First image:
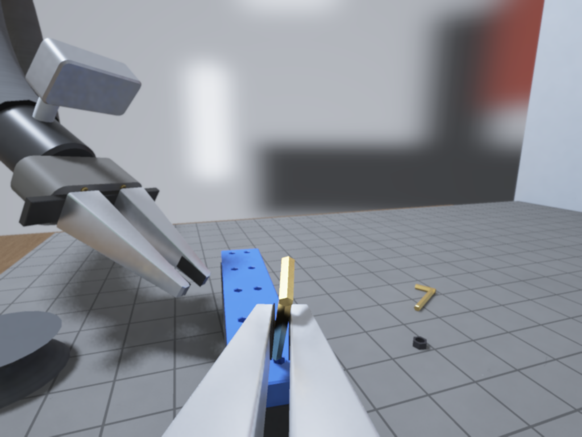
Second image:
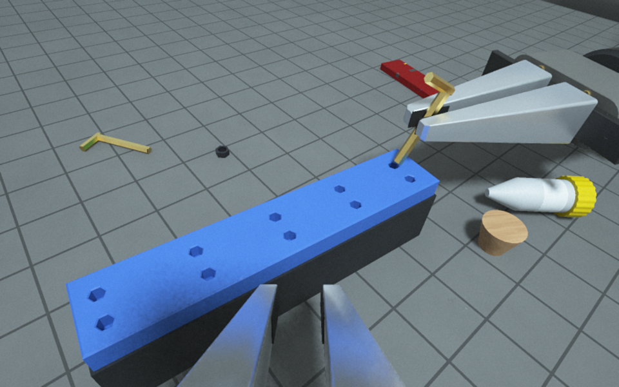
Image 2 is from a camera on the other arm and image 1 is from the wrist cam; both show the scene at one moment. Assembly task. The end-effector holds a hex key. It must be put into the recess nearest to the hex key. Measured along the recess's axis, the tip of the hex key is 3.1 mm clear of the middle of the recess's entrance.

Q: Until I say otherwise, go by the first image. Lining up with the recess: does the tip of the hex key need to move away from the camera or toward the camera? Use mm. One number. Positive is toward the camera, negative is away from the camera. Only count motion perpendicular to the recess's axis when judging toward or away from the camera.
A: -0.7
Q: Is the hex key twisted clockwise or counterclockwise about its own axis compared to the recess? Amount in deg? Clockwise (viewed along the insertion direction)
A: Can't tell exactly from this view: probably between 26 degrees clockwise and 2 degrees counterclockwise. I'd look again from closer, or from another side.
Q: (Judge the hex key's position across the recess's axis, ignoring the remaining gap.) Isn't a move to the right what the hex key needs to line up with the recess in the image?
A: Yes
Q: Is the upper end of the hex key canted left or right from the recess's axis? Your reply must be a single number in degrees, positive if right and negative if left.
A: +5
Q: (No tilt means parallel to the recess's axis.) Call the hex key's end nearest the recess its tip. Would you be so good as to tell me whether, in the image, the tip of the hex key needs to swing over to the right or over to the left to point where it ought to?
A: It needs to swing 5° over to the right.
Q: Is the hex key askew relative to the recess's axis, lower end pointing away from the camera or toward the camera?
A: Away
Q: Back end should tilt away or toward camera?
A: away
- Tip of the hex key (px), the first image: (276, 354)
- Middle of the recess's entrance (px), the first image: (279, 359)
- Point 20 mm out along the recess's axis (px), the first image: (279, 321)
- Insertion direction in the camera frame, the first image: [0.00, 0.97, 0.22]
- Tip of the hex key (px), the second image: (397, 162)
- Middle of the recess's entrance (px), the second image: (393, 165)
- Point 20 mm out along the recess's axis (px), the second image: (401, 137)
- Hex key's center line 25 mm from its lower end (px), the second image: (422, 125)
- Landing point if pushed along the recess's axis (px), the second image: (395, 166)
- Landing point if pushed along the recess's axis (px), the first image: (276, 360)
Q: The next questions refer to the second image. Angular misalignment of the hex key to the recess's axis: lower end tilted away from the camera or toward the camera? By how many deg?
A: 25 degrees toward
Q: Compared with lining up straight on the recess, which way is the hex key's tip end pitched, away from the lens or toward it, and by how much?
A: Toward the lens, 25°
